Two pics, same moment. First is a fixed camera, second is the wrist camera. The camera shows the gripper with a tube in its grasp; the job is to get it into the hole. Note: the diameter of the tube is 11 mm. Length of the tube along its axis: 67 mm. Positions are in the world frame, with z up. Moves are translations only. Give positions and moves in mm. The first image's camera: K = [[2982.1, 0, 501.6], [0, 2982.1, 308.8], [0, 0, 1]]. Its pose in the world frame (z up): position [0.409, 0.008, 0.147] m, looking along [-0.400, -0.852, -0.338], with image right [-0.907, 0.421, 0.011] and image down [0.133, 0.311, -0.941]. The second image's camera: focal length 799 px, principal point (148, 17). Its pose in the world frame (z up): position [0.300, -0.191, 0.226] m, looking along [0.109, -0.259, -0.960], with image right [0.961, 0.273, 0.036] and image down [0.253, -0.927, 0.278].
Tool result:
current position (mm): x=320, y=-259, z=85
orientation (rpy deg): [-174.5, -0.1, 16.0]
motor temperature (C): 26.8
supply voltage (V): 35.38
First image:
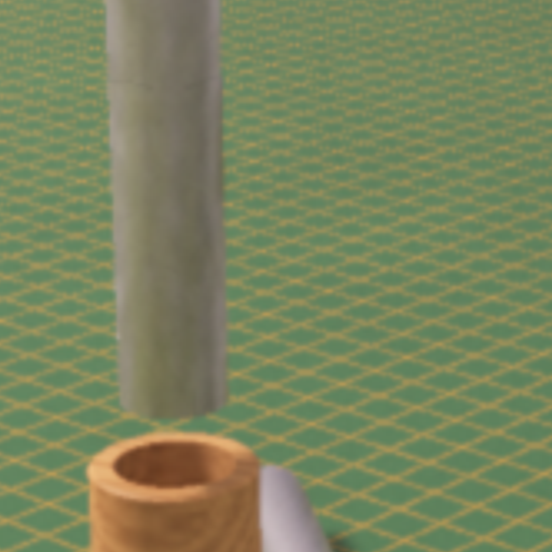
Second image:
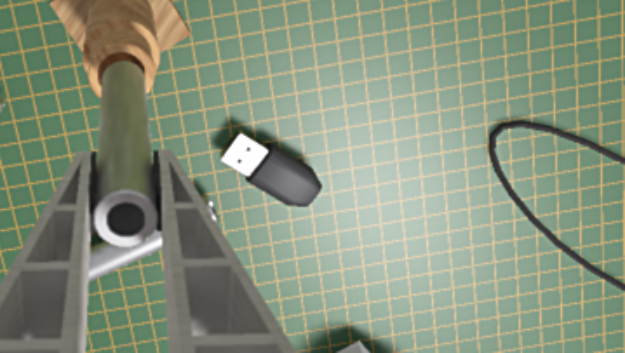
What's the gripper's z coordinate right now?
85 mm
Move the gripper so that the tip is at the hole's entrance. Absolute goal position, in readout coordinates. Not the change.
x=320, y=-260, z=77
